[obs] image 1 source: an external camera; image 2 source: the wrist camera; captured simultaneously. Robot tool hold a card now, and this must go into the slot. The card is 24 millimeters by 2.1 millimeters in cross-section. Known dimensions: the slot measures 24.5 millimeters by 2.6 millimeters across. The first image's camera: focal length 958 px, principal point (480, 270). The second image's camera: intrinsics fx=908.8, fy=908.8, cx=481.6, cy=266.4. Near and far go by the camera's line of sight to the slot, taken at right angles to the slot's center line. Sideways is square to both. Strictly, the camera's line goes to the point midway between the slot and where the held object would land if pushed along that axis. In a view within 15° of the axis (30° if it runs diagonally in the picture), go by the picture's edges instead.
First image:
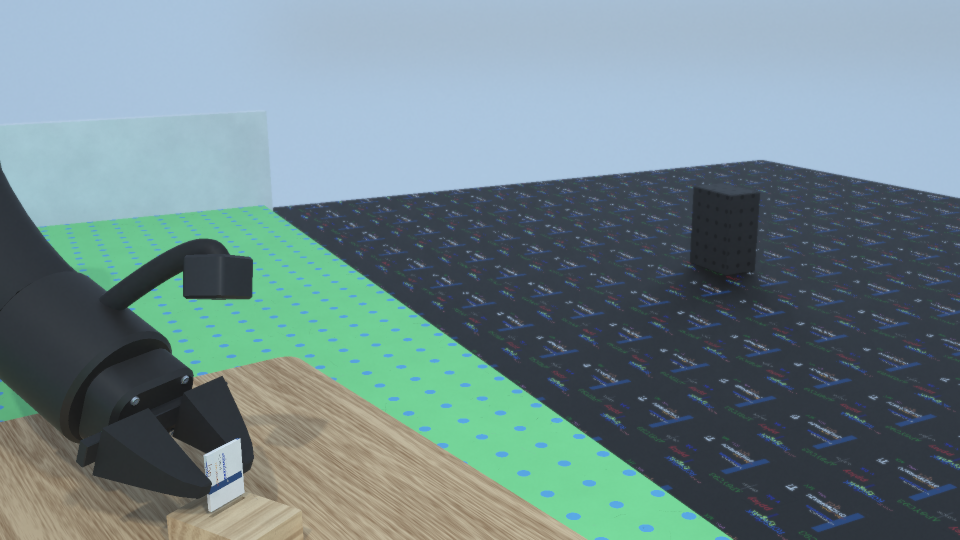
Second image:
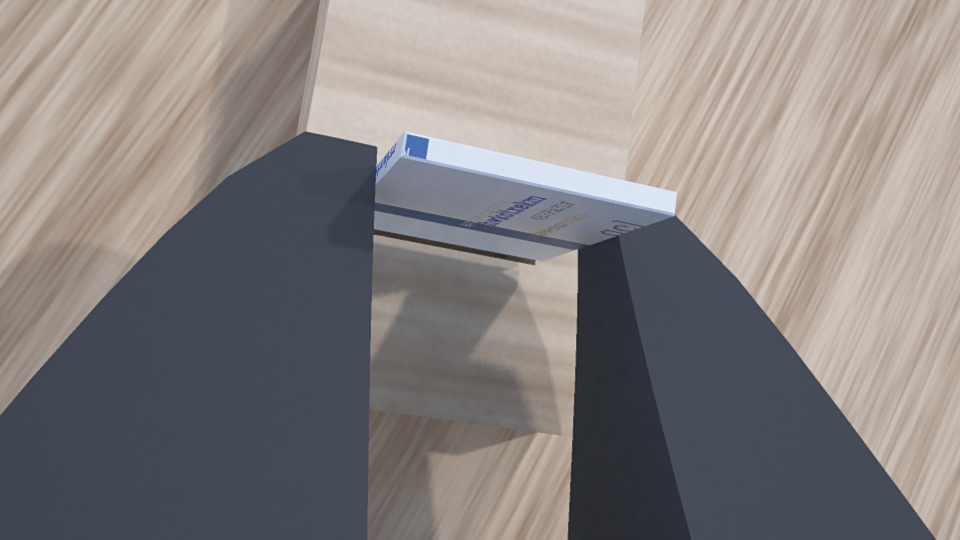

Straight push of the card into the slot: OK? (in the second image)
Yes. It's lined up and straight, so slide it straight in.
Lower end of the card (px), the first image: (226, 501)
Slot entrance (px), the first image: (227, 506)
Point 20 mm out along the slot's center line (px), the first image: (224, 472)
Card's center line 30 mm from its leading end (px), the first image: (222, 450)
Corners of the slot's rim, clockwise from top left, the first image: (208, 516), (242, 496), (245, 497), (211, 517)
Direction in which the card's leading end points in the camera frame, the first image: [0.00, 0.97, 0.26]
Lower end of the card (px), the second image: (446, 234)
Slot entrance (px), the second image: (440, 236)
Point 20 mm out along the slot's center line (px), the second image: (492, 206)
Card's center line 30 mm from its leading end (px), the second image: (537, 180)
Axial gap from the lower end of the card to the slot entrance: 2.9 mm
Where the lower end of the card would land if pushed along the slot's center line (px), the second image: (440, 237)
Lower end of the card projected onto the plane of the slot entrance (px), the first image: (227, 506)
